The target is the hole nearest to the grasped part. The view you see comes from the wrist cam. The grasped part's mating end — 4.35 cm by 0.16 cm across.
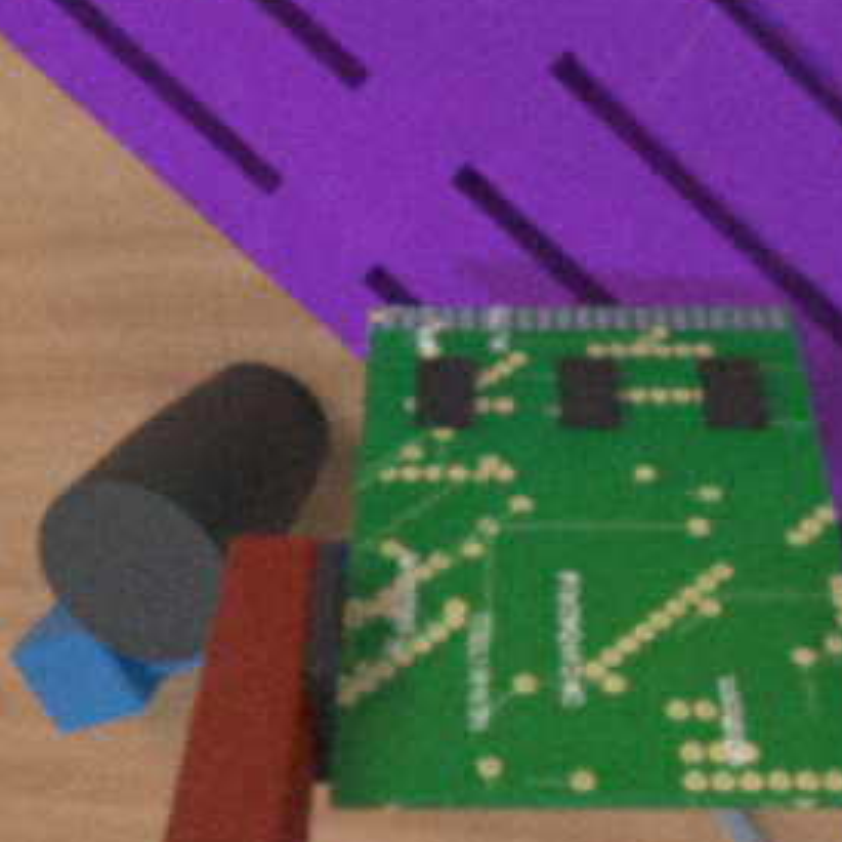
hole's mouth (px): (607, 309)
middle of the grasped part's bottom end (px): (579, 312)
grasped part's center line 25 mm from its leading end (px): (590, 469)
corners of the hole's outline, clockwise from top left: (467, 160), (762, 435), (741, 452), (449, 180)
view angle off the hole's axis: 29°
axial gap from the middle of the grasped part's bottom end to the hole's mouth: 13.0 mm
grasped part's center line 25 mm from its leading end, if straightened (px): (508, 424)
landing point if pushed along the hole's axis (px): (610, 263)
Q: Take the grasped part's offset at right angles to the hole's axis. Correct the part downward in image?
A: Yes
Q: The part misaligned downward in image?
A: No
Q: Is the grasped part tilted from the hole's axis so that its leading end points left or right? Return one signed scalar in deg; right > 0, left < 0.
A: -18
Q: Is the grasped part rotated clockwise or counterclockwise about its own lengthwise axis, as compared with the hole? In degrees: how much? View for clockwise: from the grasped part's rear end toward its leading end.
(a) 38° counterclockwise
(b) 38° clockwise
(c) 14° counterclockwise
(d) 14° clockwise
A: a
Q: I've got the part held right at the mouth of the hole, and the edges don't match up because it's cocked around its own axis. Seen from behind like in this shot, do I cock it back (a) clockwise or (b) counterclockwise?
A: a
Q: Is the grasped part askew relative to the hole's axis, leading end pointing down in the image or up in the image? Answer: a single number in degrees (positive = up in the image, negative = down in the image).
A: 10
